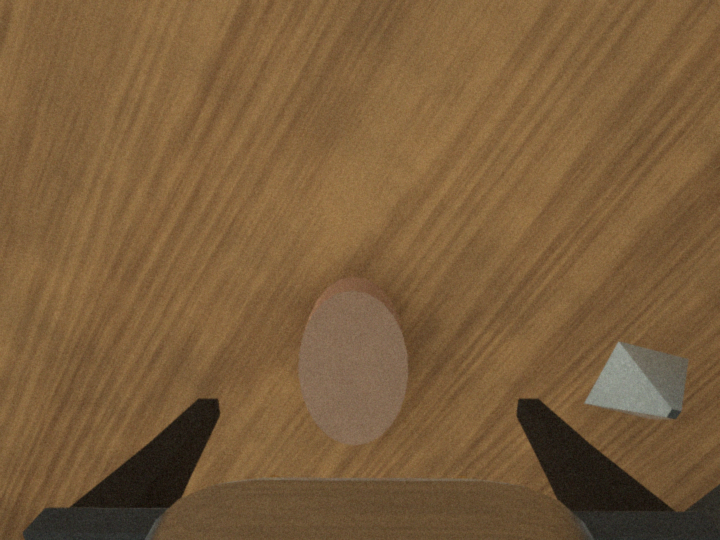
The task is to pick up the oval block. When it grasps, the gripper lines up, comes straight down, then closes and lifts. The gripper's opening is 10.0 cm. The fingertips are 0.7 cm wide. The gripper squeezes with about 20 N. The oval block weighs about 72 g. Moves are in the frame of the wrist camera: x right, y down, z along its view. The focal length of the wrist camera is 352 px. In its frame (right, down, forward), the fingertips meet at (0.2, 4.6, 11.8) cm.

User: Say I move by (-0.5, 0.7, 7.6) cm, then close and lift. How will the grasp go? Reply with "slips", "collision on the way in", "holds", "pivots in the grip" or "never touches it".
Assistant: holds

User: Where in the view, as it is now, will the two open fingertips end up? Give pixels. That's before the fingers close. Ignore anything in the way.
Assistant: (265, 365) and (446, 365)
